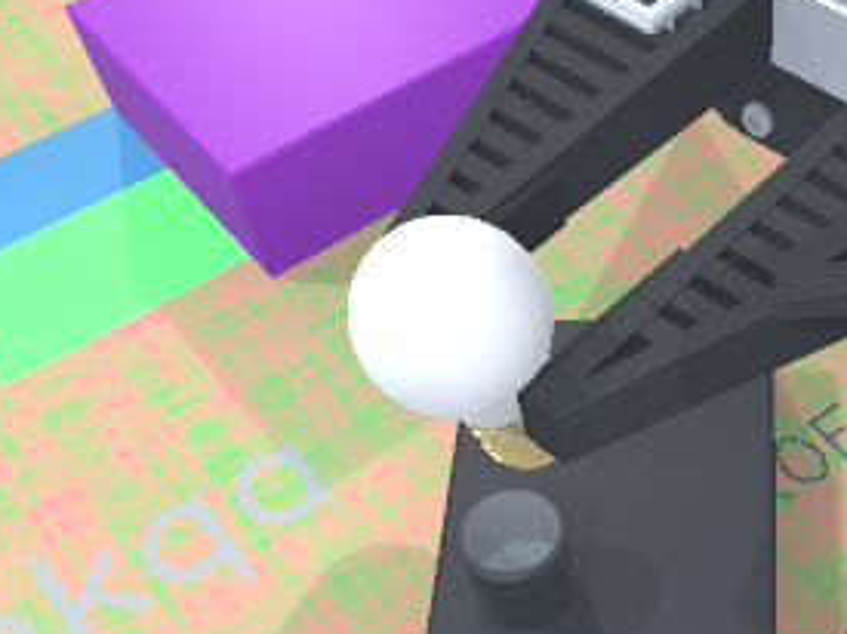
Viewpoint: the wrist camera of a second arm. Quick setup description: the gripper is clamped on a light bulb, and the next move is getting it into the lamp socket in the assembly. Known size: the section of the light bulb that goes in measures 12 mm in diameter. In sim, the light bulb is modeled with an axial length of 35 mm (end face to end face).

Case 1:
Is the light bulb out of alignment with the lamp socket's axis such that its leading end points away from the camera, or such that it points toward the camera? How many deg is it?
8° away
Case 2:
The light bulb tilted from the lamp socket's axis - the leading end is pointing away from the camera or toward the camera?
Away
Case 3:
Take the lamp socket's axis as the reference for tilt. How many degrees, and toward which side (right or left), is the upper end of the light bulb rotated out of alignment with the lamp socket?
13° to the left
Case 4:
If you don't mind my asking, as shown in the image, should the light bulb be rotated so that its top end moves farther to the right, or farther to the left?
Its top end should move 13° farther to the right.
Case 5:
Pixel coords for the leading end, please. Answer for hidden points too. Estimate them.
[532, 425]
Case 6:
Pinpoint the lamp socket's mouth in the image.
[511, 530]
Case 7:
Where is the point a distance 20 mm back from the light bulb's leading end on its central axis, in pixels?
[470, 341]
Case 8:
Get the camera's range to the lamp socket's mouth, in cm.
17.5 cm
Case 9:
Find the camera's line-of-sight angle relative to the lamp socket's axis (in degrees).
34
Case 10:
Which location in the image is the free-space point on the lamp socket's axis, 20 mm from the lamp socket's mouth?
[485, 436]
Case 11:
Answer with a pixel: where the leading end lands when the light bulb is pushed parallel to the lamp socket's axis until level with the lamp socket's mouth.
[553, 518]
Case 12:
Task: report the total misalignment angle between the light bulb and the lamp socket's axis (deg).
15
